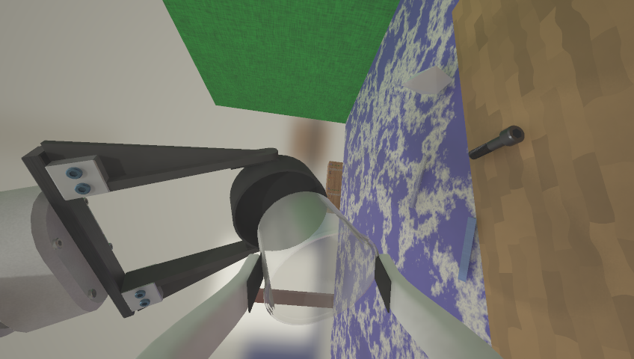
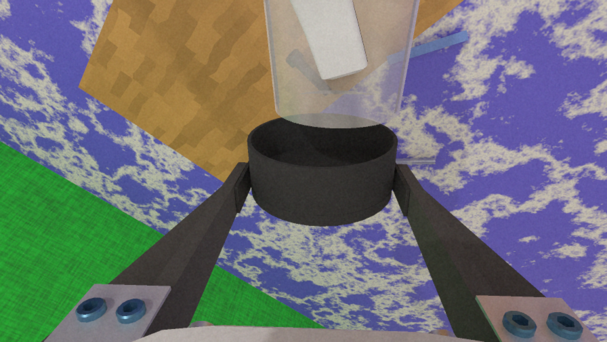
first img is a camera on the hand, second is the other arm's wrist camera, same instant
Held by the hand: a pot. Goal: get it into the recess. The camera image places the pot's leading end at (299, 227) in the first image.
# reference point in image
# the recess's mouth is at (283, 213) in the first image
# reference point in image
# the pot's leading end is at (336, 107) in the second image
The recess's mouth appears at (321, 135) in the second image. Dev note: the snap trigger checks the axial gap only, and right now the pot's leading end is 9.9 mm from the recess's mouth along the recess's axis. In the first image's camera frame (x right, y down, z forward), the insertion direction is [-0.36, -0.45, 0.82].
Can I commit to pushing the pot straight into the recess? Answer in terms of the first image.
No. Shift the pot 5.2 mm left and 7.8 mm towards the camera. Then slide it straight in.

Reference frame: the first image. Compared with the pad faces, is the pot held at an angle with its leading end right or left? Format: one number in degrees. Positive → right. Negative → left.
-21.2

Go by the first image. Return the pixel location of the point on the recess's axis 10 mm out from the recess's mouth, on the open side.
(287, 222)

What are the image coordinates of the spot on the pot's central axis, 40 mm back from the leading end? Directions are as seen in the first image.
(323, 276)

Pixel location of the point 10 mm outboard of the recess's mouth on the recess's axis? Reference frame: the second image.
(322, 112)

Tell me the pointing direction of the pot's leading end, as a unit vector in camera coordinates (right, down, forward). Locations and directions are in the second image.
[0.01, 0.89, 0.46]

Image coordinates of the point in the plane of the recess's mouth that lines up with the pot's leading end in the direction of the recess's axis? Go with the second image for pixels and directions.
(335, 129)

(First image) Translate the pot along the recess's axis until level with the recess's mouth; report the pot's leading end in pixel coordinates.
(294, 218)
